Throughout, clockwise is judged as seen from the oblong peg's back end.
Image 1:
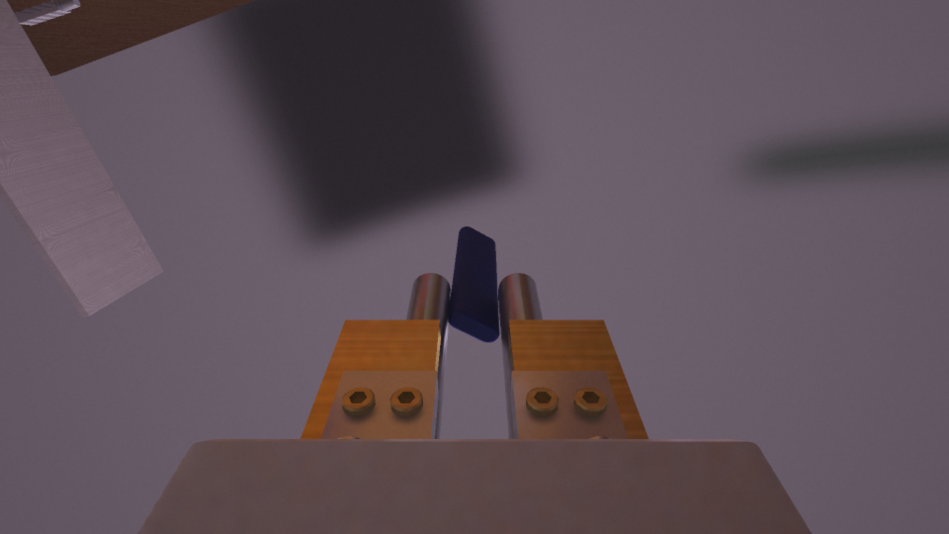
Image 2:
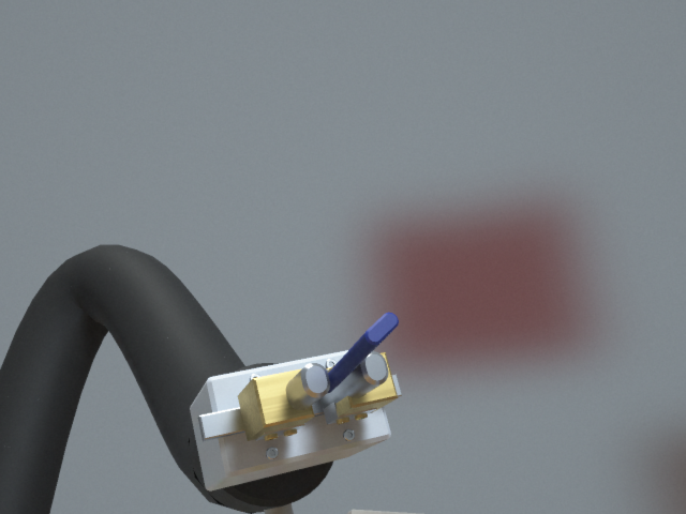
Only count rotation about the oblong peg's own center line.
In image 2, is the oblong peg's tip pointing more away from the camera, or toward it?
toward
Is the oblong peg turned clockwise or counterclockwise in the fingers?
clockwise
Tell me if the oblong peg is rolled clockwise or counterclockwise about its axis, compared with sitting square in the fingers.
clockwise
